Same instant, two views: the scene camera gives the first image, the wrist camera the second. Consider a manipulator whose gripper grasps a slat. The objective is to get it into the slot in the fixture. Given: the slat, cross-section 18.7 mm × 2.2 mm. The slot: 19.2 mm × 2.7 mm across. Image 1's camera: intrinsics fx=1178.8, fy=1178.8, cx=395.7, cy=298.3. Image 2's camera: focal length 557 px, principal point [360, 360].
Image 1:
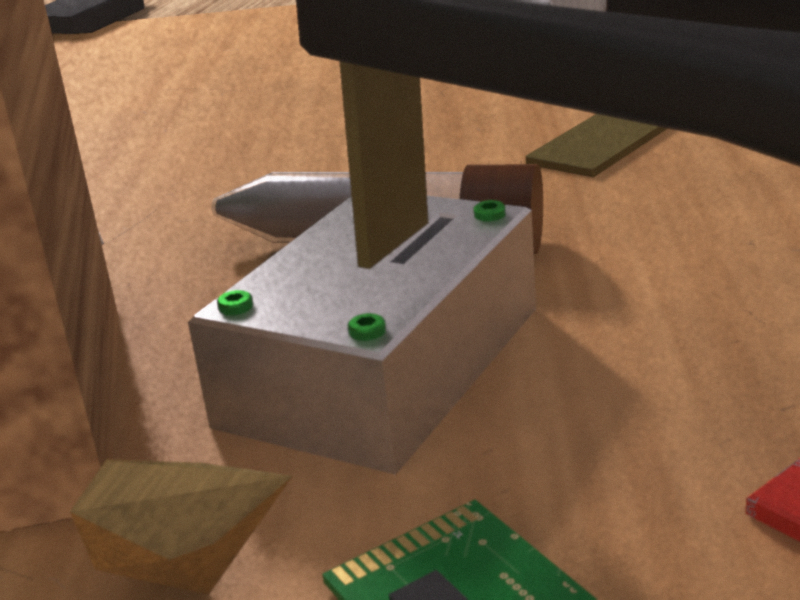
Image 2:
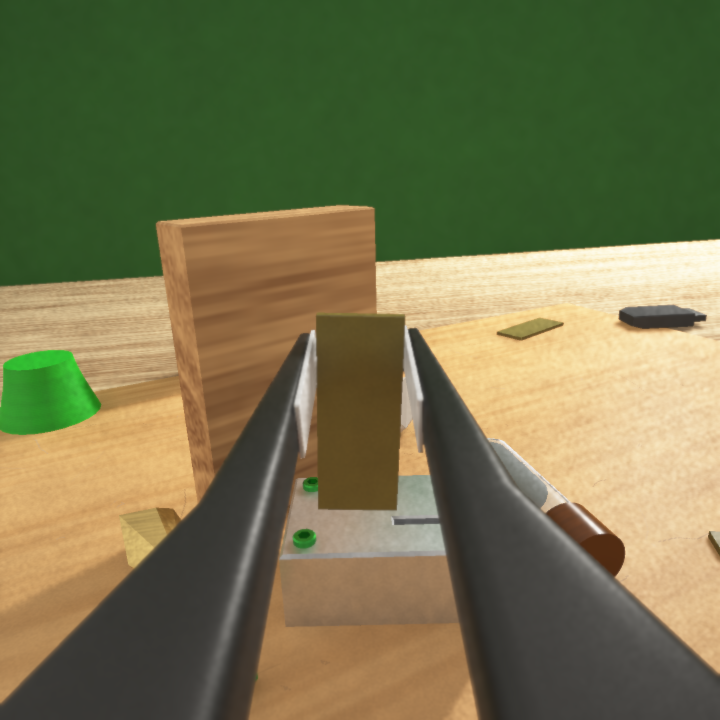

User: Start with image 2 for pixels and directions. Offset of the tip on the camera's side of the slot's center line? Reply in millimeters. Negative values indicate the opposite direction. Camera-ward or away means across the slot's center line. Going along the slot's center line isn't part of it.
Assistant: +6.6

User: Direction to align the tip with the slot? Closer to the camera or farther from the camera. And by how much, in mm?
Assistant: Farther, 6.6 mm

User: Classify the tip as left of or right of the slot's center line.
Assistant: Left

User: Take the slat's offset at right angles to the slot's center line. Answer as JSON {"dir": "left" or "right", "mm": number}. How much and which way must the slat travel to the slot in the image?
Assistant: {"dir": "right", "mm": 18.2}

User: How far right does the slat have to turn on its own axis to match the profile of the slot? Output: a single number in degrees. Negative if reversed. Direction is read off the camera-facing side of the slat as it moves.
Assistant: 0.0

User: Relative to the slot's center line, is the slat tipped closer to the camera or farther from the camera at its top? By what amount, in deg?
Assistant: Closer, 0.4°

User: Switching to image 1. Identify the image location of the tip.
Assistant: [394, 245]

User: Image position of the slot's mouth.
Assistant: [421, 237]

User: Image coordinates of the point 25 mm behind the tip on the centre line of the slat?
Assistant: [382, 86]

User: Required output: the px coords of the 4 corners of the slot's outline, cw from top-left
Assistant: [387, 260], [440, 214], [453, 215], [402, 262]

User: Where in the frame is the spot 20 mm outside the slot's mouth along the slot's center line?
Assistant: [411, 126]

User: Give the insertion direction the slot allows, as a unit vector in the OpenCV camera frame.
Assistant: [0.10, 0.88, 0.46]

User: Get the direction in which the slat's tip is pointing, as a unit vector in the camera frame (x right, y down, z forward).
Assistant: [0.07, 0.90, 0.43]

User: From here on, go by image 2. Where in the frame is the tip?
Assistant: [357, 507]

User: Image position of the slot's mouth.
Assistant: [431, 519]

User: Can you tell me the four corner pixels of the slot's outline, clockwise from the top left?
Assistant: [393, 517], [469, 515], [471, 521], [394, 523]

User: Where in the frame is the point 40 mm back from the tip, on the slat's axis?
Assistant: [360, 349]

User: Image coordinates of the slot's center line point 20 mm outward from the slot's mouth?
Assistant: [432, 448]

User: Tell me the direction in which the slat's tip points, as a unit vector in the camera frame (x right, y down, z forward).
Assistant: [-0.01, 0.94, 0.34]

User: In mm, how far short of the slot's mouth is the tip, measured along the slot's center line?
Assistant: 7.8 mm

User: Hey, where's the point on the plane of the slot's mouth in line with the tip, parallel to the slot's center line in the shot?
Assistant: [358, 535]

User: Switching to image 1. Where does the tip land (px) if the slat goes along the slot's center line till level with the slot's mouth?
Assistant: [399, 290]

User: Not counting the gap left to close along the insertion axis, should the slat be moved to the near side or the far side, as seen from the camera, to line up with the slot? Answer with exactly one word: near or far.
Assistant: far

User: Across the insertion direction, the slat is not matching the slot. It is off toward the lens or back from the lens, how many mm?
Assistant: Toward the lens, 18.8 mm.
